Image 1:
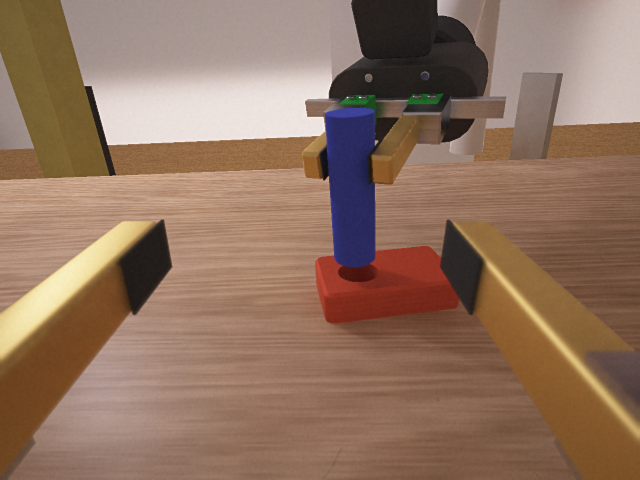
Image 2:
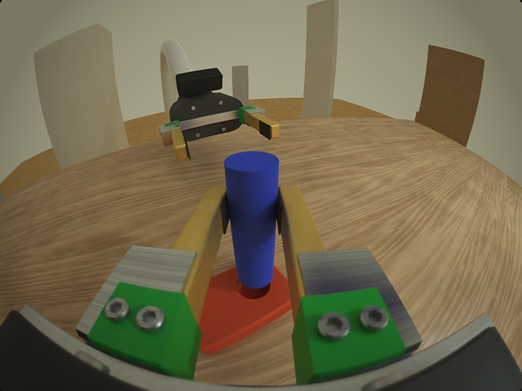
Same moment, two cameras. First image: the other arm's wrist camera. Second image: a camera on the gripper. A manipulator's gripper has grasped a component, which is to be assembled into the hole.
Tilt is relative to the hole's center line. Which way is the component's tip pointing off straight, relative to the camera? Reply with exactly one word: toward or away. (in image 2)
toward
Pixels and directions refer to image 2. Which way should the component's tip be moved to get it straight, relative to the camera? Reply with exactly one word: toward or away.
away
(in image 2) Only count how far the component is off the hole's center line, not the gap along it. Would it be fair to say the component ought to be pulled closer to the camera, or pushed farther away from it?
pulled
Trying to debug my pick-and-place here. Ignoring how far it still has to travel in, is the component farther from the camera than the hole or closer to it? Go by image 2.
Farther
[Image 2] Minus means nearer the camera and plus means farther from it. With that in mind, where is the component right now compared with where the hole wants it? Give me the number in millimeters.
+1.7 mm
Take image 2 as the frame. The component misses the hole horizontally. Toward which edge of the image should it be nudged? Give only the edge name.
left
